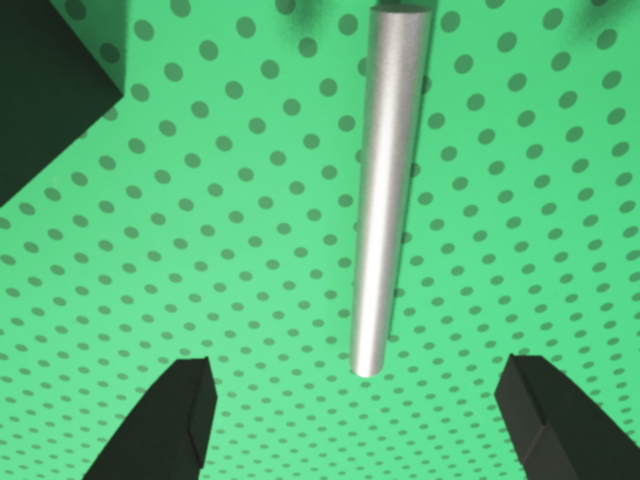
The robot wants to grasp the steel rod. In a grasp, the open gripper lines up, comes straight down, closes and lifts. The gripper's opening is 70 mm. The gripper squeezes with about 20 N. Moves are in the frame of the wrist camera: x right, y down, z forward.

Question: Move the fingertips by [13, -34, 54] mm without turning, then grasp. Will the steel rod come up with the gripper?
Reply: Yes

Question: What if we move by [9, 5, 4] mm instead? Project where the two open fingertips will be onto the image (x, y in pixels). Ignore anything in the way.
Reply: [254, 393] and [530, 390]

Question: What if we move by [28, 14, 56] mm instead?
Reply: [325, 367] and [512, 365]

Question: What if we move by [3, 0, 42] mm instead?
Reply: [252, 338] and [458, 336]

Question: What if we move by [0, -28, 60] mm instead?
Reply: [252, 254] and [434, 253]

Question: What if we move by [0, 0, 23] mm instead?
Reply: [233, 352] and [468, 350]

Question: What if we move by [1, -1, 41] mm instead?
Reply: [246, 334] and [452, 332]

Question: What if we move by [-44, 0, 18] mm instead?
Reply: [74, 356] and [319, 354]
